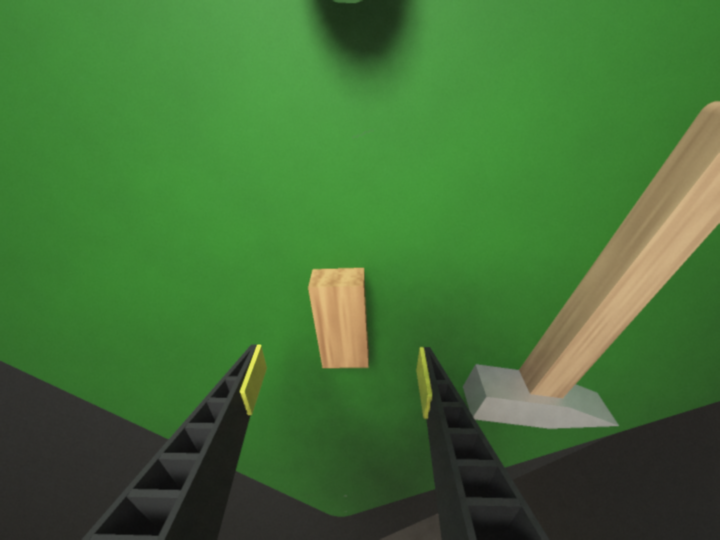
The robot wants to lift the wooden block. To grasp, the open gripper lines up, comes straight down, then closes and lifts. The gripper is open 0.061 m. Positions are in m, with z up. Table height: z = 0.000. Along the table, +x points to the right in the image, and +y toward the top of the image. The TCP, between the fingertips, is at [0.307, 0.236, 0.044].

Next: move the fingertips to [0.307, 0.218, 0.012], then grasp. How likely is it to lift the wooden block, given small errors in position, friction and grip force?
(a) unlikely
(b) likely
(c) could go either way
c

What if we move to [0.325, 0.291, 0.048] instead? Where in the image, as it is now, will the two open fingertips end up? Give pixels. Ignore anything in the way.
[291, 238] and [503, 240]
